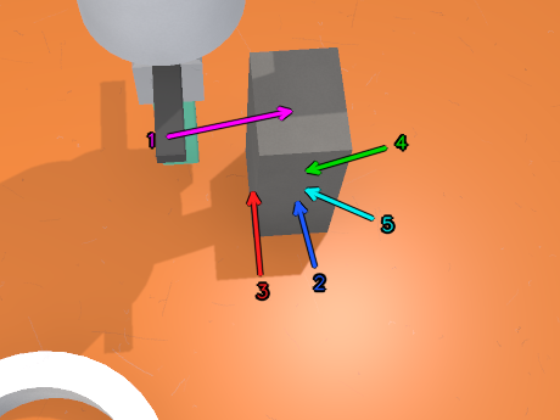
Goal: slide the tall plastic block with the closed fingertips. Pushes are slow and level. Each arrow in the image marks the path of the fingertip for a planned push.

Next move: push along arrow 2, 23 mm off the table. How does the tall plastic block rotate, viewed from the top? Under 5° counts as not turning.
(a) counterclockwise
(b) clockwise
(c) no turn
c
